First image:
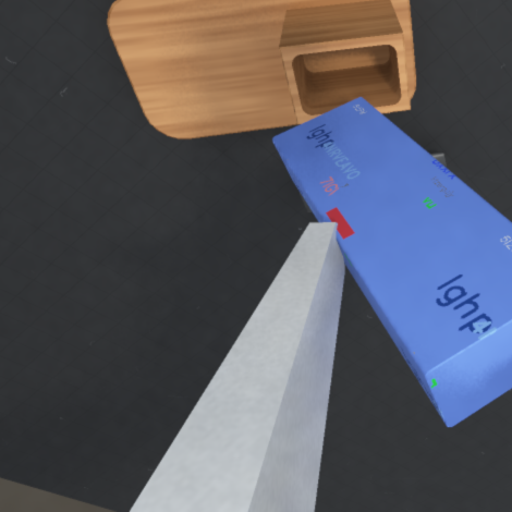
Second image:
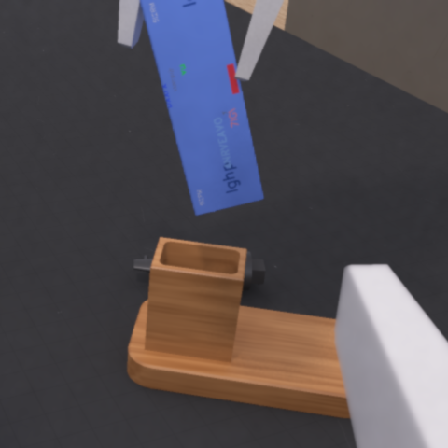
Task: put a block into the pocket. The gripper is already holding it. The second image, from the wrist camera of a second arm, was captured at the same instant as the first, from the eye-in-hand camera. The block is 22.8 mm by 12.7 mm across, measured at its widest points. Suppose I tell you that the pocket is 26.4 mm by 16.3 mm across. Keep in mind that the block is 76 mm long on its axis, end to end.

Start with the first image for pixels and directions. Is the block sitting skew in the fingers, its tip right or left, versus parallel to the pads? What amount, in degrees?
27 degrees left
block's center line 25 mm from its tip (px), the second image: (211, 129)
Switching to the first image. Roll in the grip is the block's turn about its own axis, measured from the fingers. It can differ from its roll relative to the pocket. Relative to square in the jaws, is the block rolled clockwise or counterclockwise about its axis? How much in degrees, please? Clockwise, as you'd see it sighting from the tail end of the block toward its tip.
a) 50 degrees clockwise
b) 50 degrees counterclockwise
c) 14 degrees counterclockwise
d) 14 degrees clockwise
c
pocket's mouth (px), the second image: (200, 257)
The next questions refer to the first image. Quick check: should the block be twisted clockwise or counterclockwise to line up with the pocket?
clockwise
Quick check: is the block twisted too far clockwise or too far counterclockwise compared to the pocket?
counterclockwise
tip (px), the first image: (327, 139)
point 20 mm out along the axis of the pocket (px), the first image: (351, 113)
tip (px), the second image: (227, 199)
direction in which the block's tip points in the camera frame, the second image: [0.25, 0.82, 0.52]
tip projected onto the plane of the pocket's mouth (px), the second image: (220, 251)
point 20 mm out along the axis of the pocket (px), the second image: (206, 204)
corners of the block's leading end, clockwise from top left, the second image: (192, 198), (258, 182), (264, 199), (195, 216)
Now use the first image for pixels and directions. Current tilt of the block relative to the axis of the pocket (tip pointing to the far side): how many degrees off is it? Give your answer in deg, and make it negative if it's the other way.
5
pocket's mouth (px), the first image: (348, 80)
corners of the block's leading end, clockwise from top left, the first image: (270, 137), (362, 95), (378, 141), (294, 183)
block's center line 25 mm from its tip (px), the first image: (366, 185)
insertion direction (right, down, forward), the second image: [-0.07, 0.84, 0.54]
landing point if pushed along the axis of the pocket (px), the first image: (327, 104)
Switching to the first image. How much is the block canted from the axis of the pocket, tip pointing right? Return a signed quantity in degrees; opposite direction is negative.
-18
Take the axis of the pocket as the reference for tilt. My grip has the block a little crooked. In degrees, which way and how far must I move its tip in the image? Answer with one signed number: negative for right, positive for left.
-18°
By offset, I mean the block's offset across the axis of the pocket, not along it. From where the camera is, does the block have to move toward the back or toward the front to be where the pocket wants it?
front
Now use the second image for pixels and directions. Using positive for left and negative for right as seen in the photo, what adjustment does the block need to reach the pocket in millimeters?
+7 mm
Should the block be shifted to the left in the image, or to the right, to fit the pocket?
It should be shifted to the left.
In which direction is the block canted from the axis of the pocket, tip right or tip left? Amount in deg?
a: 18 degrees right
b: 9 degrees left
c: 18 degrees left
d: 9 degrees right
a
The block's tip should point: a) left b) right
a
